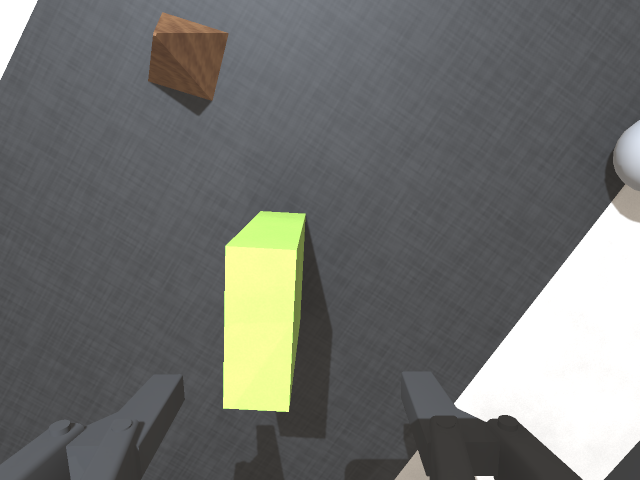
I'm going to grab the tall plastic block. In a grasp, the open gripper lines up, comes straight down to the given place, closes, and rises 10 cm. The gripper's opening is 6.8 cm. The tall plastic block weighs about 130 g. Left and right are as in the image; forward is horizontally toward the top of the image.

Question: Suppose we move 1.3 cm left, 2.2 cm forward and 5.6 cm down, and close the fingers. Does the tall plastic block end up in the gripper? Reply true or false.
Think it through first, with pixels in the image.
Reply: Open fingertips: (190, 271) and (348, 269)
Their height above the table: 5.7 cm
Way in: clear.
The fingers overlap it by 3.2 cm from their tips.
Width at the pads: 2.5 cm
Once gripped, the pads press on it about 5° from head-on.
Weight: about 130 g
Center of mass: (272, 292), 1.4 cm horizontally from the middle of where it's gripped
The pads can hold that.
Answer: true

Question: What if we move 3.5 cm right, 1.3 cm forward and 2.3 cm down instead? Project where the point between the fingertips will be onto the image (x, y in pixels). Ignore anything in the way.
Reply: (394, 319)

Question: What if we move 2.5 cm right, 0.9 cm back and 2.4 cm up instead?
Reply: (380, 467)

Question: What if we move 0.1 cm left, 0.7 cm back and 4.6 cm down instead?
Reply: (297, 343)
